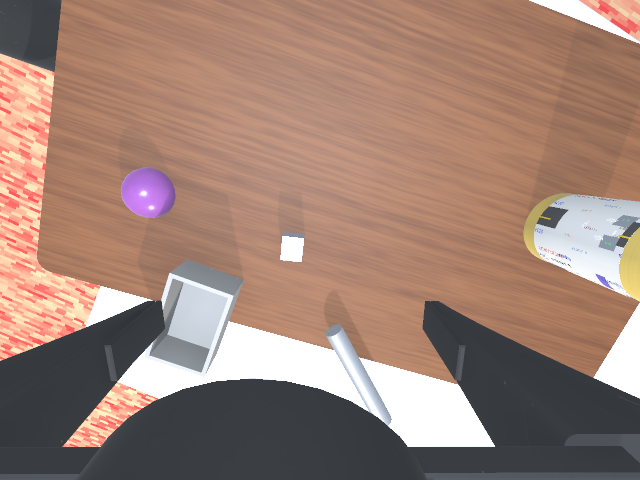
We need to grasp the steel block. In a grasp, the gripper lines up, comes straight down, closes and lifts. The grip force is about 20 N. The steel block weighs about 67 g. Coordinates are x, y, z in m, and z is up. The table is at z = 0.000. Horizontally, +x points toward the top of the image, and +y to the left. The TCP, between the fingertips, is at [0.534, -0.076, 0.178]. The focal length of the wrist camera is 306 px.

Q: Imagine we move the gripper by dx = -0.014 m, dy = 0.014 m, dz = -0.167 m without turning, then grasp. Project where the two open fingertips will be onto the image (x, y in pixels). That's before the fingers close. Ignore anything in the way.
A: [236, 244] and [349, 244]

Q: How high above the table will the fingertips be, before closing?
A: 0.010 m

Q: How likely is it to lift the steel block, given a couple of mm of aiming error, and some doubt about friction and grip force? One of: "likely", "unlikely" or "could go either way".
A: likely

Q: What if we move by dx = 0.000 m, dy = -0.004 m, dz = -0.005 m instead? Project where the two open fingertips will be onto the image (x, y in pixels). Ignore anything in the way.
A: [179, 308] and [429, 309]

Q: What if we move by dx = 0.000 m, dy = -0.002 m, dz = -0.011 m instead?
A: [179, 302] and [418, 302]

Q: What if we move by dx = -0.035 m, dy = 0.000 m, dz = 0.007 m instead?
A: [166, 397] and [421, 397]

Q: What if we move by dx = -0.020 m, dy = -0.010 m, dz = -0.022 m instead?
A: [209, 329] and [424, 329]

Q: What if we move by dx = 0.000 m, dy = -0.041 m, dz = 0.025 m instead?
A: [249, 349] and [568, 349]

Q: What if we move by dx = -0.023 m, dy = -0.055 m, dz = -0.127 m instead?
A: [307, 267] and [436, 267]

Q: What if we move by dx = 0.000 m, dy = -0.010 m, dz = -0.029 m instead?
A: [211, 287] and [424, 287]

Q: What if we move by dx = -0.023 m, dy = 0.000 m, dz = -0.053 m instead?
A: [211, 306] and [391, 307]
